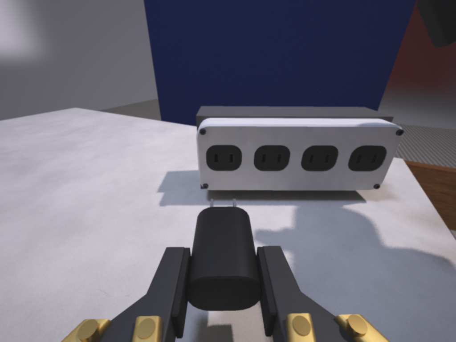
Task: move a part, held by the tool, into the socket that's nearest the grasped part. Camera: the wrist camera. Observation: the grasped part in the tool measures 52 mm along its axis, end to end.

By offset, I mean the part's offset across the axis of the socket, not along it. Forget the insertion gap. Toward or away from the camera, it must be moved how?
Toward the camera
